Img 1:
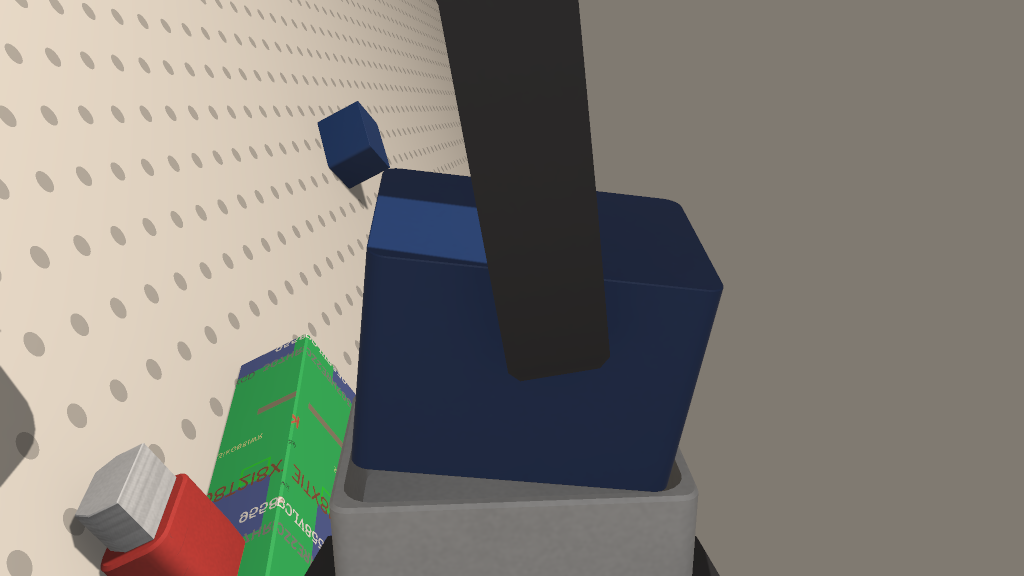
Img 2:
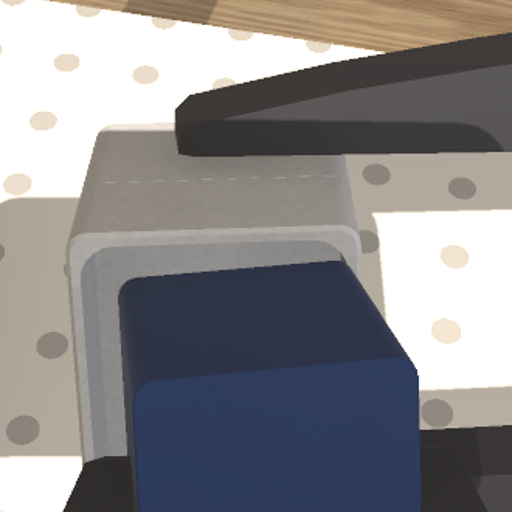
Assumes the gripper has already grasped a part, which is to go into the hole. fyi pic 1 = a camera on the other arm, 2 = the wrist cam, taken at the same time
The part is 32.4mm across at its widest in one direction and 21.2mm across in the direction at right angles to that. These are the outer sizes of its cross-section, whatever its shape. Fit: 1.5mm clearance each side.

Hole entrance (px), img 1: (509, 436)
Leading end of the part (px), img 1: (508, 417)
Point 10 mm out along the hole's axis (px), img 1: (508, 356)
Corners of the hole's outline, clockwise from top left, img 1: (363, 393), (643, 384), (688, 490), (340, 503)
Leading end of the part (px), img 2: (243, 438)
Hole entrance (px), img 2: (220, 415)
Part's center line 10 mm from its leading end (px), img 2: (259, 489)
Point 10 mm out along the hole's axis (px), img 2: (218, 478)
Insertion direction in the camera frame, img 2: [-0.03, -0.31, 0.95]
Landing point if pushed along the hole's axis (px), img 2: (243, 416)
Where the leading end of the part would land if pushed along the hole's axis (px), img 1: (508, 446)
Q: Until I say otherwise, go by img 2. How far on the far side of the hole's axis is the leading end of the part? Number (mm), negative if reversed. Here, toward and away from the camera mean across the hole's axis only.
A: 0.1
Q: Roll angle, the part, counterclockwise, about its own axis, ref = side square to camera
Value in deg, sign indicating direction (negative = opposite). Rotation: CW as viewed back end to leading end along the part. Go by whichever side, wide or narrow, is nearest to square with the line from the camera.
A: -13
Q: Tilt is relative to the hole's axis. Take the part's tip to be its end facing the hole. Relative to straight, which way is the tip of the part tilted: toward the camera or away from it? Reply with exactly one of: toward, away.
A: away
